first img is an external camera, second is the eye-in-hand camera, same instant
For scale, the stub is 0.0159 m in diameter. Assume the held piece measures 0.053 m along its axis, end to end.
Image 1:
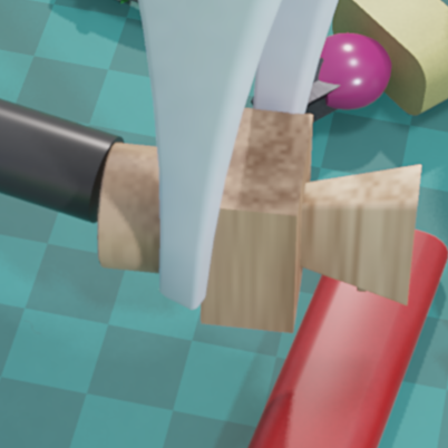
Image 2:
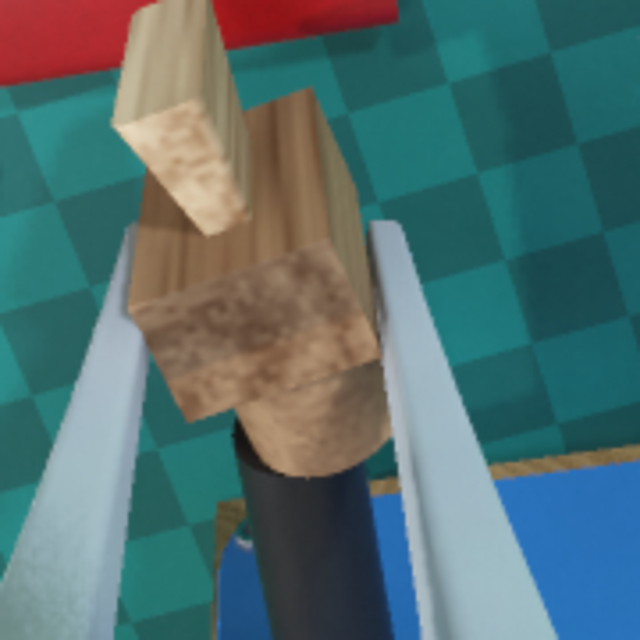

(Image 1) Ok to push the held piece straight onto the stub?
Not yet. Swing the held piece's back end 12 deg toward the bottom of the picture and 6 deg toward the viewer, pivoting on its leading end. Move the held piece 4 mm toward the top of the picture and 3 mm away from the viewer. Then push it straight on.
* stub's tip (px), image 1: (107, 180)
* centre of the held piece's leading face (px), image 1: (108, 205)
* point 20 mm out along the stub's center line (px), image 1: (214, 214)
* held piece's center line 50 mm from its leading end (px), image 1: (398, 235)
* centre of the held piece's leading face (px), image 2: (331, 403)
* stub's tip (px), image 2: (294, 426)
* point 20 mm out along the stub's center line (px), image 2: (268, 287)
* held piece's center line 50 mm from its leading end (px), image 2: (172, 69)
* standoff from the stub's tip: 3 mm
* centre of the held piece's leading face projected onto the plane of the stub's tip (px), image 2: (334, 420)
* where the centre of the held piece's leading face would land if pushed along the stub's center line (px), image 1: (95, 200)
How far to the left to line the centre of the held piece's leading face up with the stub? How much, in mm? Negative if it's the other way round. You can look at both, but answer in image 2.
+5
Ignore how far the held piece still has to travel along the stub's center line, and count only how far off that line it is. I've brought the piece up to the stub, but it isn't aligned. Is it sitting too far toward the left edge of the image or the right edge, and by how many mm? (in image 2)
The right edge, 5 mm
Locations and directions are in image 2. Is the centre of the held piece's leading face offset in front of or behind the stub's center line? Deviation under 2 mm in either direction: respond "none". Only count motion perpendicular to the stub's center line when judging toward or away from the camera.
none
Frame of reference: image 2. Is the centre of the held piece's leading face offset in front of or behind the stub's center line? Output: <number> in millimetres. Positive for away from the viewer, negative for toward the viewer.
0
